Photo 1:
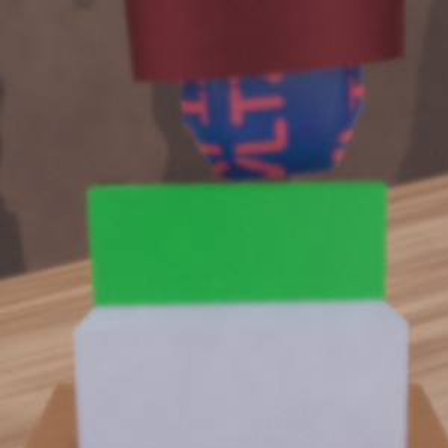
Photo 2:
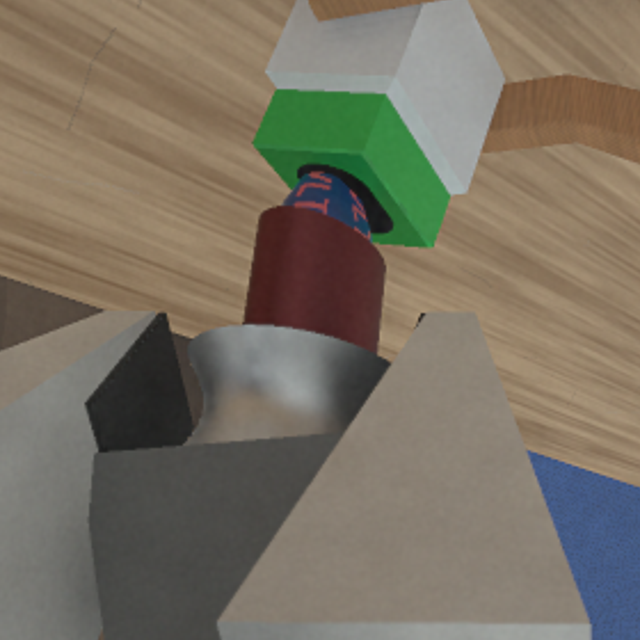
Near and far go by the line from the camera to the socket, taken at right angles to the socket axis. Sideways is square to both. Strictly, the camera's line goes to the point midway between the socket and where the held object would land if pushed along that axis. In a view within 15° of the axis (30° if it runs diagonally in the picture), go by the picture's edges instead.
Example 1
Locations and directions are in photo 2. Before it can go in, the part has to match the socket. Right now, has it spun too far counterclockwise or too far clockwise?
counterclockwise
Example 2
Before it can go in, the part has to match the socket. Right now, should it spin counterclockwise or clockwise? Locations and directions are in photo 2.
clockwise
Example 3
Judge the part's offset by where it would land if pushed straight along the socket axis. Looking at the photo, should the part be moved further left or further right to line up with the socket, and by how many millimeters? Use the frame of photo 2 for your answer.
Further right, 2.2 mm
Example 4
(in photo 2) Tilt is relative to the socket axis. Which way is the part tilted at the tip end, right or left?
Left
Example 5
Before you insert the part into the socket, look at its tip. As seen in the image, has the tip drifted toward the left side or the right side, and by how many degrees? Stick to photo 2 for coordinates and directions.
The left side, 12 degrees
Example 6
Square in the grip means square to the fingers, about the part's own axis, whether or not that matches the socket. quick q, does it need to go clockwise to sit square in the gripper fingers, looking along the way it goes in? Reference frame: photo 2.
yes
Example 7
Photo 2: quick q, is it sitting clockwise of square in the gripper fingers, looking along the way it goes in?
no
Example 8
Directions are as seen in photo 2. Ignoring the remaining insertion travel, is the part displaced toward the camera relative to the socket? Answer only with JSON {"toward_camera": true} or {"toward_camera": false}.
{"toward_camera": true}
